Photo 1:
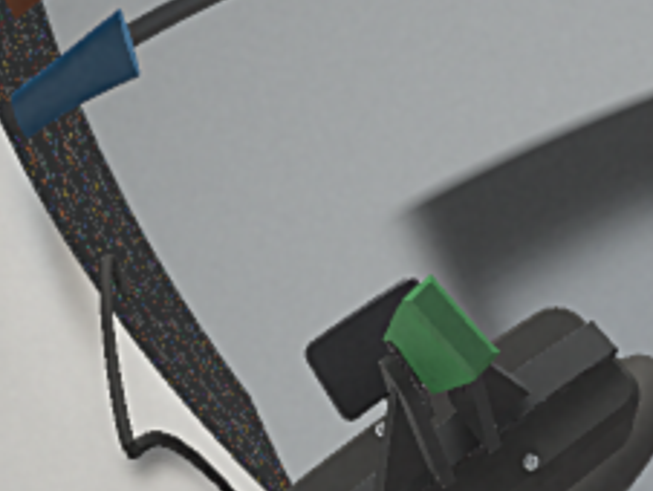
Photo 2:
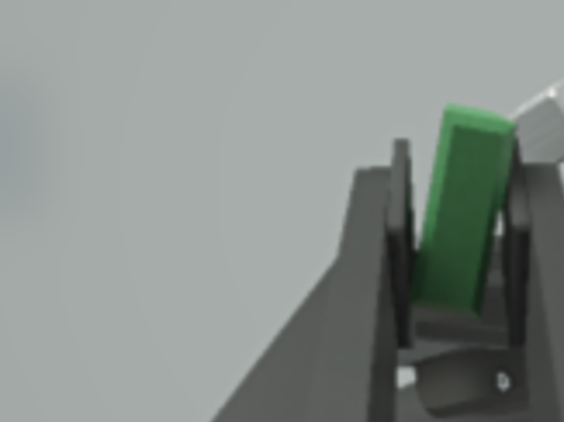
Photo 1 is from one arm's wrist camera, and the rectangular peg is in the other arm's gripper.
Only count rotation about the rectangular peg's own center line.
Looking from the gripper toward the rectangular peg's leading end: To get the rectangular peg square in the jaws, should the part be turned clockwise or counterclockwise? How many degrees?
Counterclockwise, 12.0°
